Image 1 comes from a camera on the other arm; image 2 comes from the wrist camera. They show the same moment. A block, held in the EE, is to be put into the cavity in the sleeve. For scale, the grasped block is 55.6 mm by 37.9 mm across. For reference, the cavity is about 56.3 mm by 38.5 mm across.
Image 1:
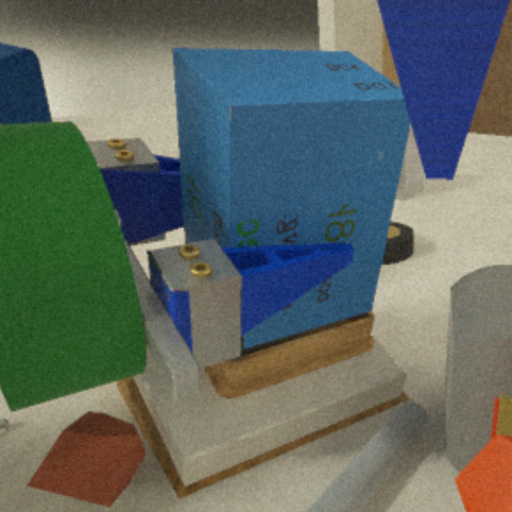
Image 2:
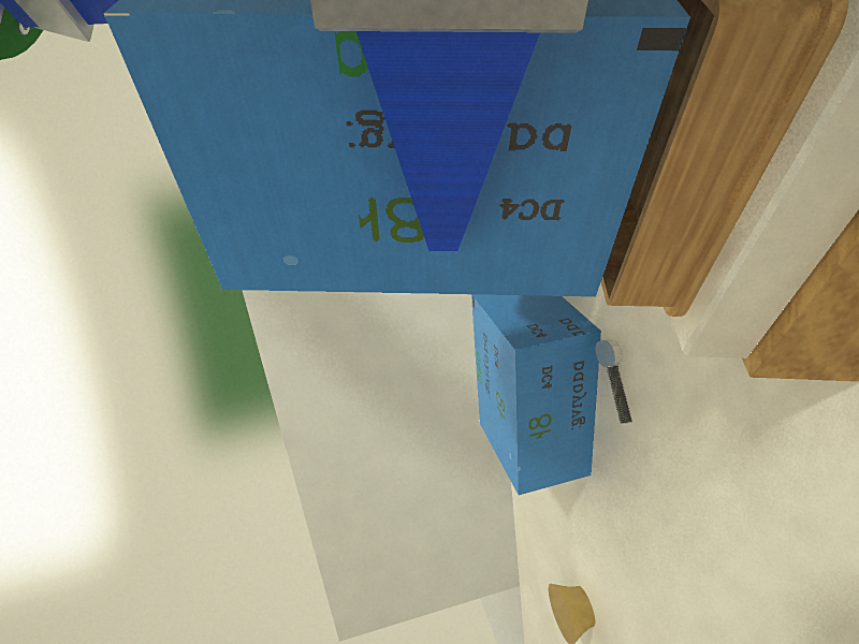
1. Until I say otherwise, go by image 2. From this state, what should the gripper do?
It's lined up and straight, so push it straight in.
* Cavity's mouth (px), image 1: x=281, y=304
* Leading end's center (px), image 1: x=282, y=298
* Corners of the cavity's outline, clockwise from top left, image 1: x=186, y=291, x=322, y=260, x=371, y=316, x=229, y=360
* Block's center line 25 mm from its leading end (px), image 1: x=286, y=242
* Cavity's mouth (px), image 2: x=626, y=133
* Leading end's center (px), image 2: x=611, y=132
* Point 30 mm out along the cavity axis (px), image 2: x=476, y=130
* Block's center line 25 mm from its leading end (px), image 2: x=487, y=131
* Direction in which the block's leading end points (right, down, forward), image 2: [1.00, 0.02, -0.02]
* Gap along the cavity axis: 0.0029 m
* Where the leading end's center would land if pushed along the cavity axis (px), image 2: x=626, y=132
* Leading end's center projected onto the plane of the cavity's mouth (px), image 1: x=281, y=304

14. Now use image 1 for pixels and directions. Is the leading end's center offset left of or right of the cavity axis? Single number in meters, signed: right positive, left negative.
0.0002
